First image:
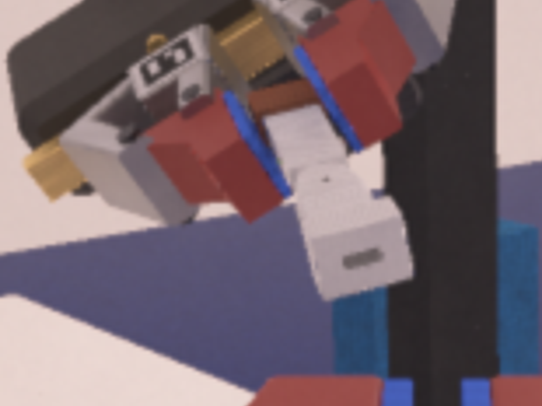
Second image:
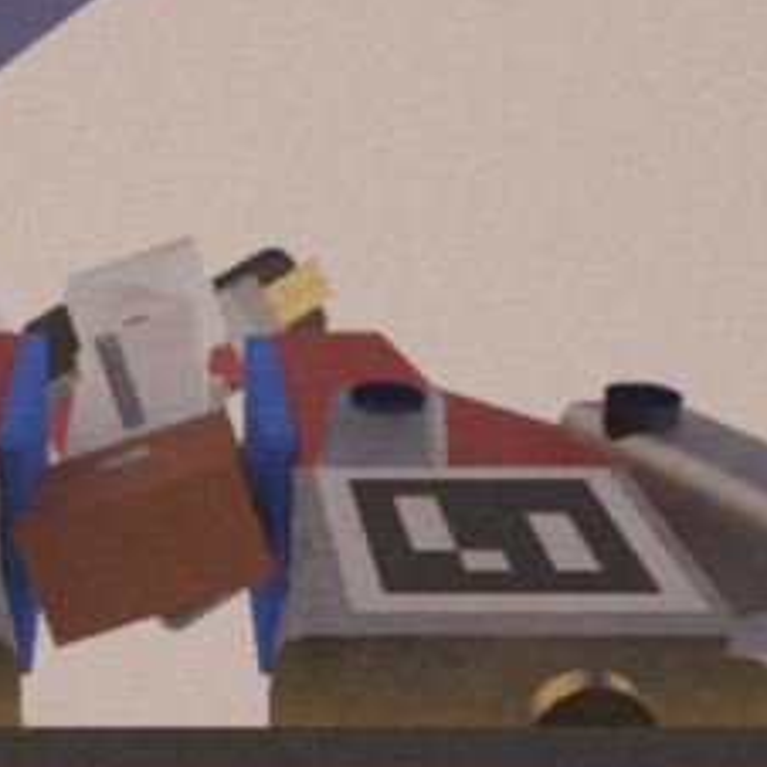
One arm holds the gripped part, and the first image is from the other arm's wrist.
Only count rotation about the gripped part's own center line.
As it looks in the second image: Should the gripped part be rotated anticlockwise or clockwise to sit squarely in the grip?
clockwise
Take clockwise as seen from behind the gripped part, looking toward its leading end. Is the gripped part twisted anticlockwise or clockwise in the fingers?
anticlockwise
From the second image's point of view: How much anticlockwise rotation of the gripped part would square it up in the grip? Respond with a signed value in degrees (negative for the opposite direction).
-19
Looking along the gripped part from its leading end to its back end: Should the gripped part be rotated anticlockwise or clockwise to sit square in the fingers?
anticlockwise
